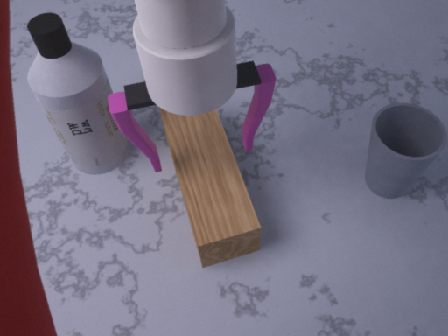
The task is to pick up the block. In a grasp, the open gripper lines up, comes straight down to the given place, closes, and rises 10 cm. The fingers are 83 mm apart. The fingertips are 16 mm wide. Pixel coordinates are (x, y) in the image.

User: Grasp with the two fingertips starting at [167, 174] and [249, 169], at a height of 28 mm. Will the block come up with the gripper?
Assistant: Yes.
